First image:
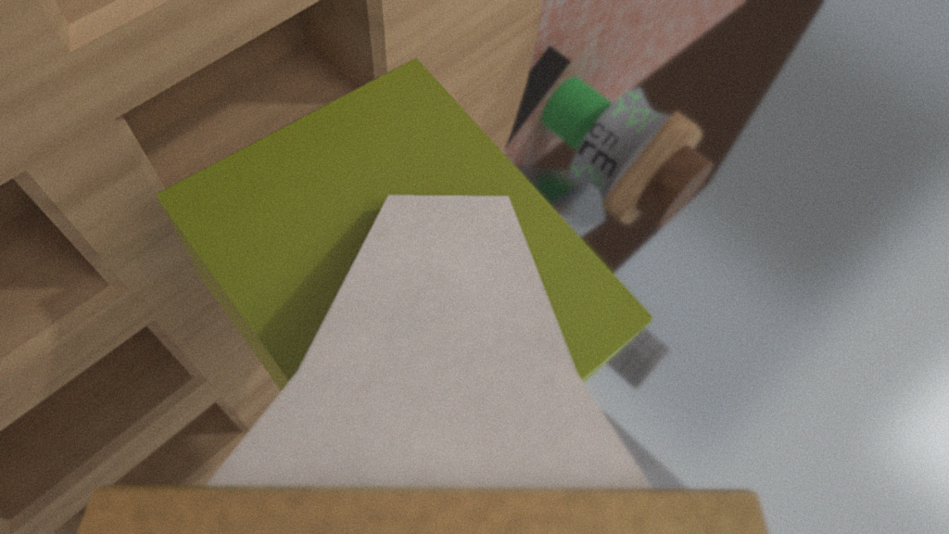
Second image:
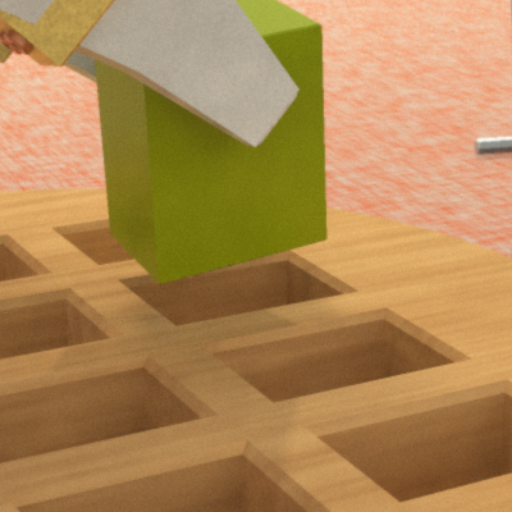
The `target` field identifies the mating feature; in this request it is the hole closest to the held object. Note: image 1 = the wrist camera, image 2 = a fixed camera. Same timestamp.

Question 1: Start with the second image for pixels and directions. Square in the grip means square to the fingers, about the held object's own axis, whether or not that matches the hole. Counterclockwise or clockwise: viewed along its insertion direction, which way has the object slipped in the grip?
It has slipped counterclockwise in the grip.
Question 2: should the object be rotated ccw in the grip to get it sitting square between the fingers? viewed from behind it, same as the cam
no
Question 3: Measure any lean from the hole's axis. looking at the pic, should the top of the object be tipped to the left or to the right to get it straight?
right
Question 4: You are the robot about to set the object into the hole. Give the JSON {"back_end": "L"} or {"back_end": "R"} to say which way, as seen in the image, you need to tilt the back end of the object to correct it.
{"back_end": "R"}
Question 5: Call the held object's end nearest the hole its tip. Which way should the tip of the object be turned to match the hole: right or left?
Left
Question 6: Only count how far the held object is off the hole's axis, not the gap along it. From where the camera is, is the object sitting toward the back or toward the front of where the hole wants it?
front
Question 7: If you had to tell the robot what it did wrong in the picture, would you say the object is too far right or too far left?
I'd say it's too far left.
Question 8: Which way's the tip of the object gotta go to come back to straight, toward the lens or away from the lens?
Toward
